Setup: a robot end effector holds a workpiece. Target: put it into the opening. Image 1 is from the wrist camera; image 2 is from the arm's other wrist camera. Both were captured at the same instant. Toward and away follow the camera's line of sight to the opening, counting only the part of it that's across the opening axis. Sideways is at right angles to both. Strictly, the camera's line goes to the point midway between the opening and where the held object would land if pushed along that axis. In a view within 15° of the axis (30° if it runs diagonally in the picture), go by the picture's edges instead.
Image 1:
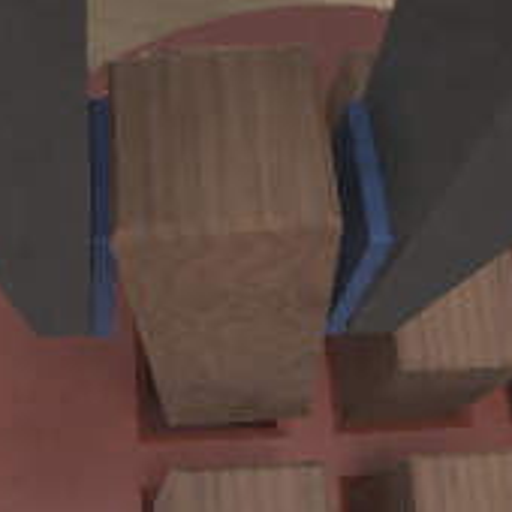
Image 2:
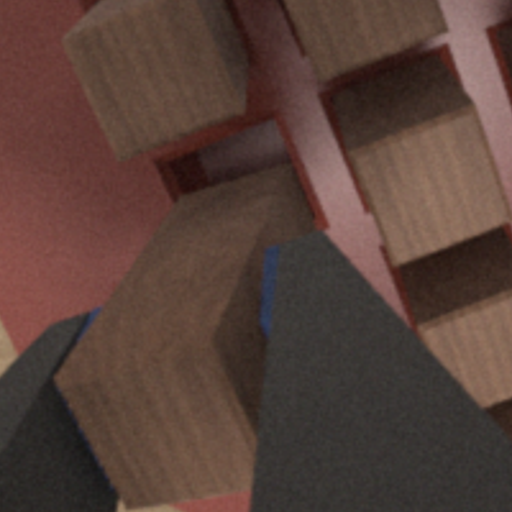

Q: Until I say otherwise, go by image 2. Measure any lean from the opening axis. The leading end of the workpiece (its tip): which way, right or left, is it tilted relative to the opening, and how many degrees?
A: Right, 10°

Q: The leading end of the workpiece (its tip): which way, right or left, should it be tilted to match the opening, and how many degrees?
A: Left, 10°

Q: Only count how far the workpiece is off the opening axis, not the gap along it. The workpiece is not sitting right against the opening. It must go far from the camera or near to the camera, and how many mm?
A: Near to the camera, by 1.7 mm.

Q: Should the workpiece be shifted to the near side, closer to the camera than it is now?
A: Yes

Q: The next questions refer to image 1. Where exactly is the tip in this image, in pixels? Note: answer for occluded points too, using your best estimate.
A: (235, 357)

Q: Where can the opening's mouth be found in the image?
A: (211, 365)

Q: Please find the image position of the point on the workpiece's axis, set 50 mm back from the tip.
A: (222, 188)

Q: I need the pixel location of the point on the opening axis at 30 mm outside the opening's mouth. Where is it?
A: (238, 301)

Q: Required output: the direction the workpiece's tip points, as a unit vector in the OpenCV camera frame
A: [0.19, 0.37, 0.91]

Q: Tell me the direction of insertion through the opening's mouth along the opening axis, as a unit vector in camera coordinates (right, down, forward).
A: [0.02, 0.32, 0.95]

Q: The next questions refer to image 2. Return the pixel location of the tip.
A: (257, 231)

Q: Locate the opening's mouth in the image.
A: (242, 194)

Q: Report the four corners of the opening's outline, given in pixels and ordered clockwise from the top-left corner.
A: (166, 164), (274, 122), (317, 222), (213, 262)

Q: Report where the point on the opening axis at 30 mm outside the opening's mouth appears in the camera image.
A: (238, 264)

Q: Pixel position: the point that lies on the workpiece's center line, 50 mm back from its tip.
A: (185, 388)

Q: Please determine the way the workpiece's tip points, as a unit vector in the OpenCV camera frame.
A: [0.15, -0.32, 0.93]

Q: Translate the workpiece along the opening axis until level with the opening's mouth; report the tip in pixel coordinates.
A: (257, 203)

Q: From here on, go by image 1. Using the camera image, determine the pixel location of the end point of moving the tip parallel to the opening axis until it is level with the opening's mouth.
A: (224, 380)

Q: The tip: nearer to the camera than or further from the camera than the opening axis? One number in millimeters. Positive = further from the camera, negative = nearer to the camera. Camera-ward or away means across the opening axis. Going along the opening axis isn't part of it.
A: -1.6

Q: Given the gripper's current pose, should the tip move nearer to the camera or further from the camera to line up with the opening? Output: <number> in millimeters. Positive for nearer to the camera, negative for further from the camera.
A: -1.6
